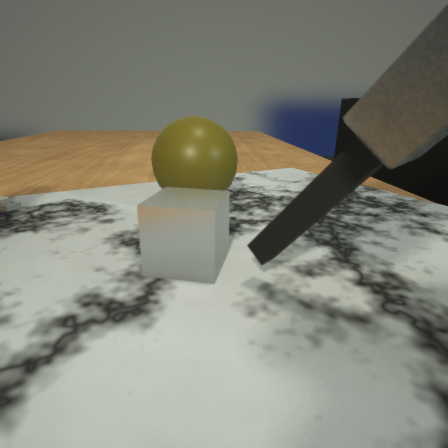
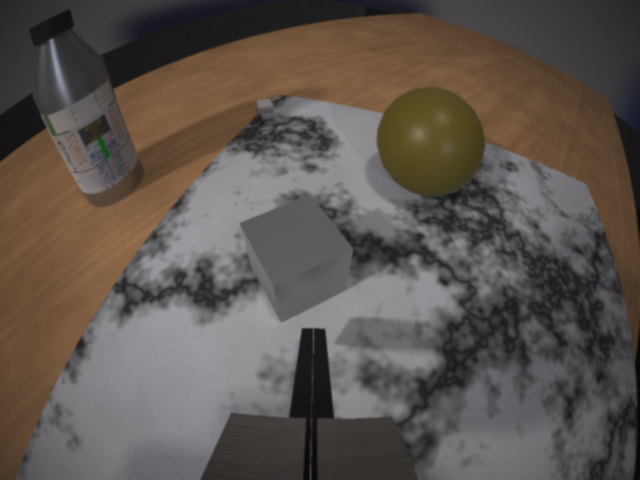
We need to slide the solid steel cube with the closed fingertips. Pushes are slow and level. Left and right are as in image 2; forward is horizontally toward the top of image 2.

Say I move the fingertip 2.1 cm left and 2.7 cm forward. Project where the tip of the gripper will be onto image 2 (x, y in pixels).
(270, 284)

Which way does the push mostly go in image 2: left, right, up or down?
up

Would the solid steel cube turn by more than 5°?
Yes.
